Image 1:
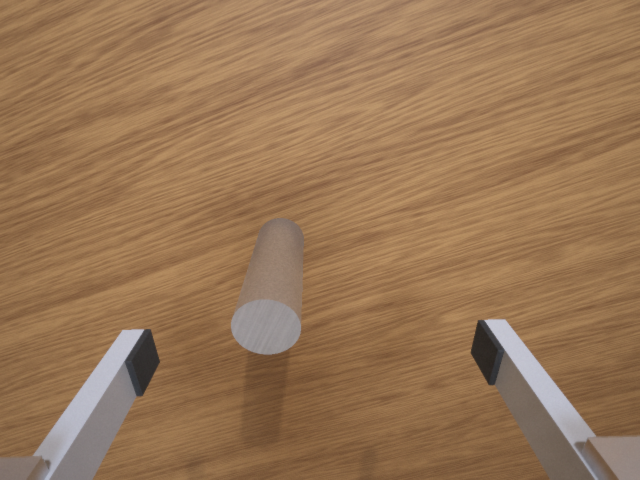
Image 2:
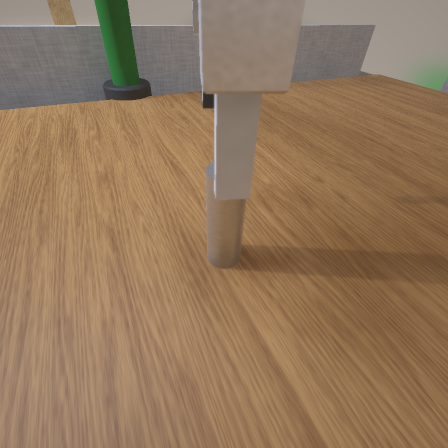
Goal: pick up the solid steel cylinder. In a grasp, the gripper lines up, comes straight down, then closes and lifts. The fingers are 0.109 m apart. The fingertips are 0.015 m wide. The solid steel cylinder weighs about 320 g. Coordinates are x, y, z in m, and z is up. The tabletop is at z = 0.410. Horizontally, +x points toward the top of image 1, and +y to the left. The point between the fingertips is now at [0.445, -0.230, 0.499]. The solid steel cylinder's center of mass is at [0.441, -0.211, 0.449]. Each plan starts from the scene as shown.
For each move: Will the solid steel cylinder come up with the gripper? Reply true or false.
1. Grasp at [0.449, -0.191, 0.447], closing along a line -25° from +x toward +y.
false
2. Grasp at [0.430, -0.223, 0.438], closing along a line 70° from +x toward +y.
true
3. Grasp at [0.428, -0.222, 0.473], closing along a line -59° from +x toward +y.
false
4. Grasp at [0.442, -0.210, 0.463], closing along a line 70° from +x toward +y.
true
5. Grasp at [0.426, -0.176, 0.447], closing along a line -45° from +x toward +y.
false
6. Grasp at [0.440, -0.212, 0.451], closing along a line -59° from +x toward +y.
true
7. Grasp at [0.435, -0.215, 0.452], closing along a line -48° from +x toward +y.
true
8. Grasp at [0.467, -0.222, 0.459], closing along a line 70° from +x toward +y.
false
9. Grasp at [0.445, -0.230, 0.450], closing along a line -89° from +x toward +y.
true
